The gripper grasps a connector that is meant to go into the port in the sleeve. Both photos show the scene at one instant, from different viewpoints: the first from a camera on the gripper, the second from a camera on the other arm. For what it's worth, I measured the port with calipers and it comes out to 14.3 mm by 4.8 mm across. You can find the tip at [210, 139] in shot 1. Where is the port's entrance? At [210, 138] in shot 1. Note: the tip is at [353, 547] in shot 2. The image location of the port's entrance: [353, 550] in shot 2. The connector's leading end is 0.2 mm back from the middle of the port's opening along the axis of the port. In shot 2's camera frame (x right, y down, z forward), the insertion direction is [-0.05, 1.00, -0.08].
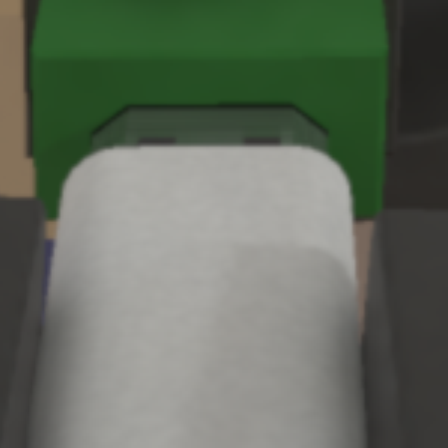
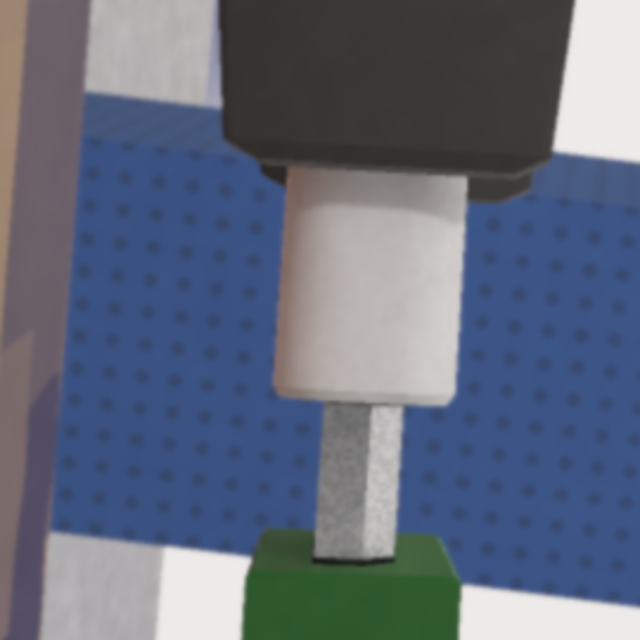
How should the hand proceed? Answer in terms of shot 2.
It's lined up and straight, so push it straight in.
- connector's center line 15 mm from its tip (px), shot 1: [204, 282]
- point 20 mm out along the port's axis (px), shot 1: [202, 336]
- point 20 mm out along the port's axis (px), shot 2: [373, 218]
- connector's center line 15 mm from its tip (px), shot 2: [369, 297]
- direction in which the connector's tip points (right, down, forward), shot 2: [-0.05, 1.00, -0.08]
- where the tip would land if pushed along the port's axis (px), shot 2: [353, 550]
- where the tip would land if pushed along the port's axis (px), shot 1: [210, 138]
